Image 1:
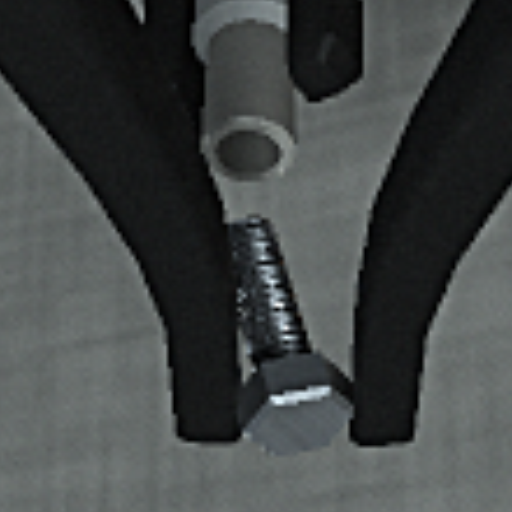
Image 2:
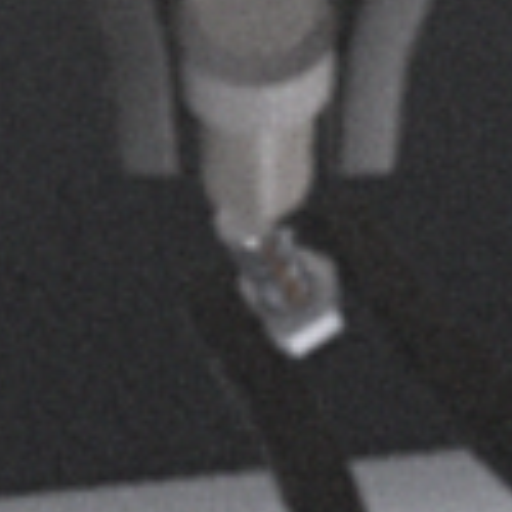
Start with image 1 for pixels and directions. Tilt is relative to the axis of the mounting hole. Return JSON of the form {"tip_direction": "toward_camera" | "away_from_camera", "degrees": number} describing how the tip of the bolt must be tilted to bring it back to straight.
{"tip_direction": "toward_camera", "degrees": 2}
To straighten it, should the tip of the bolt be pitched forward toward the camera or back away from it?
The tip should be pitched forward toward the camera.
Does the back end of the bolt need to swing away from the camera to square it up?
Yes
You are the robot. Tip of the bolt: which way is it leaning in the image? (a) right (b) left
b
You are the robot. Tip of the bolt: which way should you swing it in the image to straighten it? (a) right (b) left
a
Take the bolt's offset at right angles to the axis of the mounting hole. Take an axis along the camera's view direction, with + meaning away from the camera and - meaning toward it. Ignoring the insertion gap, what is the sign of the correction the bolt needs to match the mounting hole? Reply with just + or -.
-
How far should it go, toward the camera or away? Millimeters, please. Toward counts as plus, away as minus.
+1.7 mm
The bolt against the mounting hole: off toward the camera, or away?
away
